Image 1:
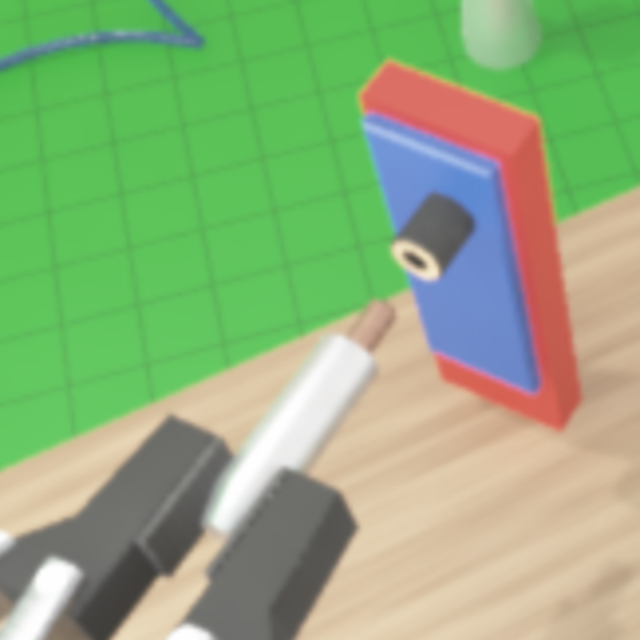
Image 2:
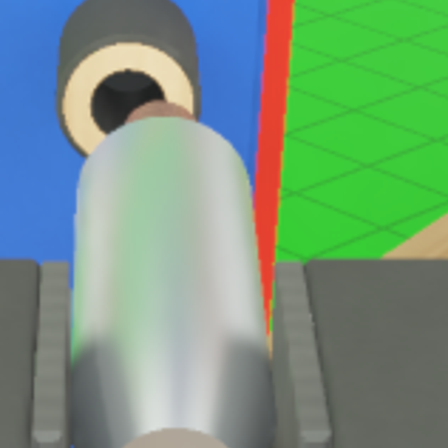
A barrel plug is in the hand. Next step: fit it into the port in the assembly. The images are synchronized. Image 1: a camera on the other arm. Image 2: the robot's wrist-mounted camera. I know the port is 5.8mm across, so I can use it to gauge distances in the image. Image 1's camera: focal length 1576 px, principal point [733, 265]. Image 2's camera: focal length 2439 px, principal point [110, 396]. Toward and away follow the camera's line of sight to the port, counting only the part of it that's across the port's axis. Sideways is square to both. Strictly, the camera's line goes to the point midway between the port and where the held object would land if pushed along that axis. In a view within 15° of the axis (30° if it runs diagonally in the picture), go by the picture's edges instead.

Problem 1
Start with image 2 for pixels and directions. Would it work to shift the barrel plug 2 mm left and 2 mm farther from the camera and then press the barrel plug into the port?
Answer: Yes. It's already straight, so go ahead.
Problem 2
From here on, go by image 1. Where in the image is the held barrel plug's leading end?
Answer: [386, 306]
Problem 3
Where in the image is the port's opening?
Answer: [415, 260]
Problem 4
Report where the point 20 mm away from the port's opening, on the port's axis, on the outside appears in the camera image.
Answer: [353, 344]
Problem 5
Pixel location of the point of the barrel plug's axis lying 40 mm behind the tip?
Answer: [251, 493]
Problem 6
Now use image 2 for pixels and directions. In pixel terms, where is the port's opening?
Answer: [128, 105]
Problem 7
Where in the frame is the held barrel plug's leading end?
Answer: [161, 133]
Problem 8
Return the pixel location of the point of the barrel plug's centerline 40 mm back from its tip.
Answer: [171, 413]
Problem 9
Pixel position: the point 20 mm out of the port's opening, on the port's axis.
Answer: [130, 210]
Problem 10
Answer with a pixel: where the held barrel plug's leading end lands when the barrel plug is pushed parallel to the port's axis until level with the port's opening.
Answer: [158, 74]
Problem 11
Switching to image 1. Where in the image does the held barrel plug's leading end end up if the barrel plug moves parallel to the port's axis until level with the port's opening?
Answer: [423, 256]
